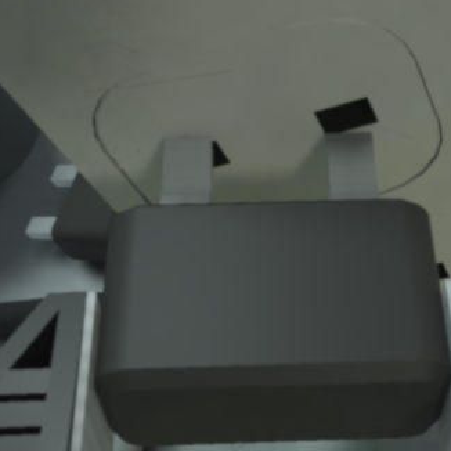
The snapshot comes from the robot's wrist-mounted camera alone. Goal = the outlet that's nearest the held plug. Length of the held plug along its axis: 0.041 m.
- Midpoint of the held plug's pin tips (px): (269, 141)
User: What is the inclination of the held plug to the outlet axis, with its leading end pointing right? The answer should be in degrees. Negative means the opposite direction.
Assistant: 0
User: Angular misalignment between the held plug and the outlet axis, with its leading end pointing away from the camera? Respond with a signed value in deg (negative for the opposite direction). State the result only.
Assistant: 0
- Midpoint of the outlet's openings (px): (271, 138)
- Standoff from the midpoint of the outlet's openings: 0.02 cm
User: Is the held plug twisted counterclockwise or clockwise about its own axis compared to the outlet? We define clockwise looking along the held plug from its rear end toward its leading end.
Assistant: Clockwise
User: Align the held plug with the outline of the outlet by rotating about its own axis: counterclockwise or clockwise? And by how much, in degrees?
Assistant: 21 deg counterclockwise
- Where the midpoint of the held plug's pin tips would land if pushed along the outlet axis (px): (269, 141)
